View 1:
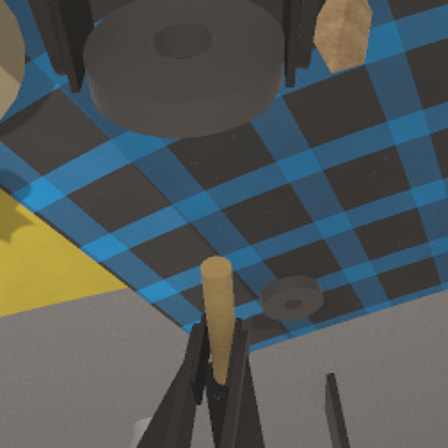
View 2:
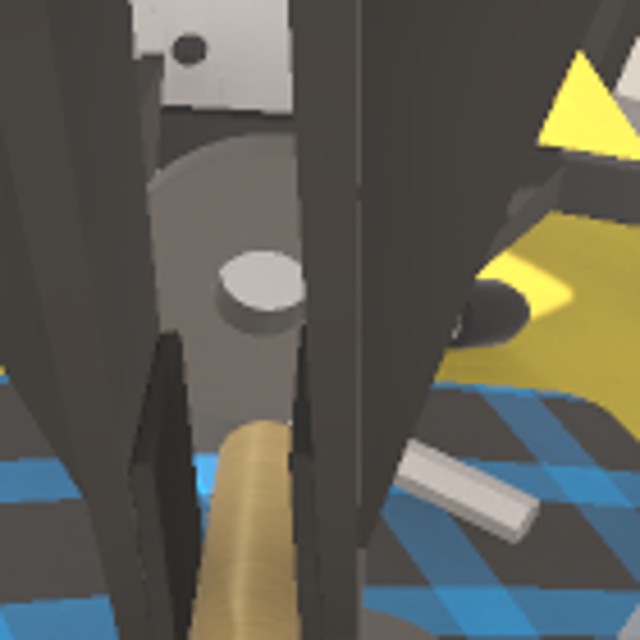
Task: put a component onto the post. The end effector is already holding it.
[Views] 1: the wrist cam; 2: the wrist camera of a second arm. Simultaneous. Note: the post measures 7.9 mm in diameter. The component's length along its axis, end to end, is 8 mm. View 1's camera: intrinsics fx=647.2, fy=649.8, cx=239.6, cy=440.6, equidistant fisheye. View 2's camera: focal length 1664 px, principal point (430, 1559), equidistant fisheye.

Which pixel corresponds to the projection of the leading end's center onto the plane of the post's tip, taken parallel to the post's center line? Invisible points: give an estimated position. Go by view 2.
(238, 460)

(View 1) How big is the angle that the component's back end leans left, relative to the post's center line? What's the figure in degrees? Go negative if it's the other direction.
-1.2

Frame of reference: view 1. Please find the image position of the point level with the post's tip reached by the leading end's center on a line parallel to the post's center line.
(207, 267)

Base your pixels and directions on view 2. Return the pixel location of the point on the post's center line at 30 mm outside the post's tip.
(274, 361)

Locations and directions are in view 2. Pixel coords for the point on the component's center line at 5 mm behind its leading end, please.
(266, 279)

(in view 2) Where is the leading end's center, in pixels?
(262, 294)

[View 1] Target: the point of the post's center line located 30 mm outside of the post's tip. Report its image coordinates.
(207, 178)

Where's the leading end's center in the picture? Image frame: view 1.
(186, 74)

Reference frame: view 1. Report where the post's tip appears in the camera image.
(215, 267)

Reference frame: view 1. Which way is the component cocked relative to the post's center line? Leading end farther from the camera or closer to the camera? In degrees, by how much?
7.5° farther

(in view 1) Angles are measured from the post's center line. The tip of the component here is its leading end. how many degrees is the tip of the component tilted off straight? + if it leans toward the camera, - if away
-7.5°

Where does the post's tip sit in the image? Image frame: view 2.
(264, 461)

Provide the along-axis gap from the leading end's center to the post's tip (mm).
57.0

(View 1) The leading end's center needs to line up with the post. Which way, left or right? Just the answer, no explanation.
Right

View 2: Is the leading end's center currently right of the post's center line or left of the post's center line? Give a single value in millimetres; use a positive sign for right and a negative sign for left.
-2.2

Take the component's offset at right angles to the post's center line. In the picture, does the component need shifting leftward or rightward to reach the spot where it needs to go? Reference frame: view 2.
It needs shifting rightward.
